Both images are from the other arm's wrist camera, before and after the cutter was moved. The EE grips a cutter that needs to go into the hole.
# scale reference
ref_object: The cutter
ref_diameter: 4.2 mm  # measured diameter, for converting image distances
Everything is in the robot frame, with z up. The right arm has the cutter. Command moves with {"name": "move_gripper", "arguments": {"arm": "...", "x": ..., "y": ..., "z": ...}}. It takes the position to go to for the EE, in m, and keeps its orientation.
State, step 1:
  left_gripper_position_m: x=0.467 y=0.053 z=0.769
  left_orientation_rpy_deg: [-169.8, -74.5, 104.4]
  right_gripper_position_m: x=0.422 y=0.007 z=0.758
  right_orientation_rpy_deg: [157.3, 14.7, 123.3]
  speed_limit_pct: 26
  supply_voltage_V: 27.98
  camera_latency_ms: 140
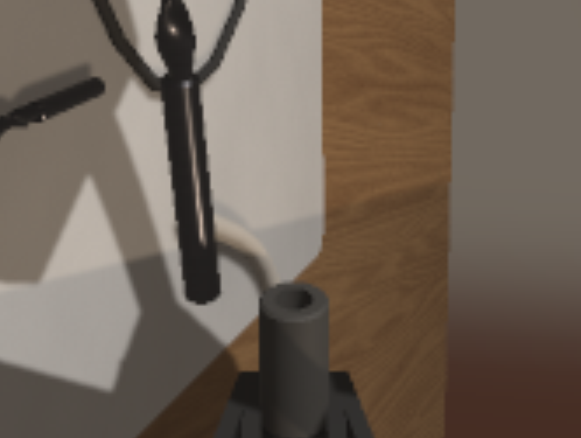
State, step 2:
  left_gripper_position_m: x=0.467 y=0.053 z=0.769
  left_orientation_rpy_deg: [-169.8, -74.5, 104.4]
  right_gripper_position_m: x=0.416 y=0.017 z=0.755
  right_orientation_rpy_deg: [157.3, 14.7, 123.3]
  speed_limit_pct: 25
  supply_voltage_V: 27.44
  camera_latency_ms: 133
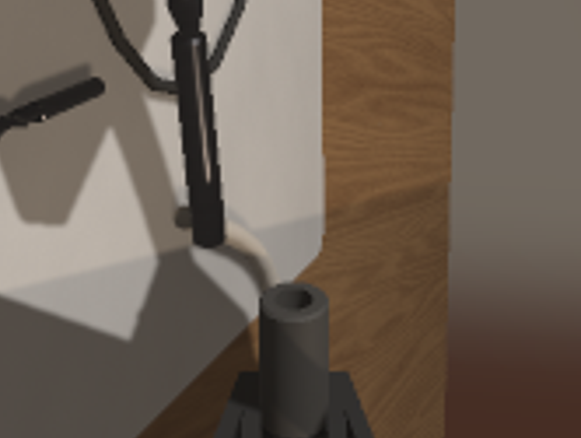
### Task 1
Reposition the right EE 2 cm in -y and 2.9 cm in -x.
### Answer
{"name": "move_gripper", "arguments": {"arm": "right", "x": 0.387, "y": -0.003, "z": 0.755}}
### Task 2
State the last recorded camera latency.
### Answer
133 ms
